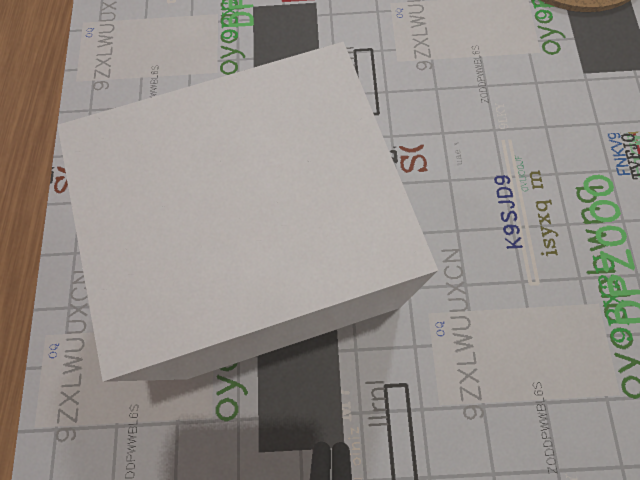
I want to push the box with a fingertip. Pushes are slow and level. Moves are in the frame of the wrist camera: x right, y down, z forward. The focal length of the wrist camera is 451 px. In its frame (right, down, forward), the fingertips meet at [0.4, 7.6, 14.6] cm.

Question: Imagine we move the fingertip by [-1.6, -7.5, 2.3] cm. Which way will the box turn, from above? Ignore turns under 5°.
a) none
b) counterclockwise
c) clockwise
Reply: b

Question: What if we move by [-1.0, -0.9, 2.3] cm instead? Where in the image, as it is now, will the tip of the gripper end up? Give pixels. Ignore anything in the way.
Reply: [301, 417]
